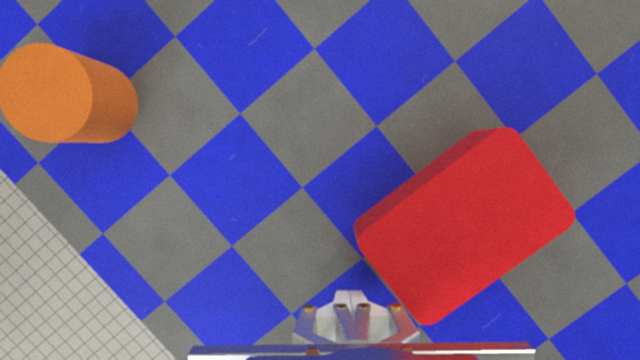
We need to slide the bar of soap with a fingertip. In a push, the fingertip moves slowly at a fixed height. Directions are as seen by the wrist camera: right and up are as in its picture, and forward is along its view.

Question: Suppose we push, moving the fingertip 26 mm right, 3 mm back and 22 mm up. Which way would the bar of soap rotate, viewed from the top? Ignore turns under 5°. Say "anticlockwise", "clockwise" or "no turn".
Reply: no turn
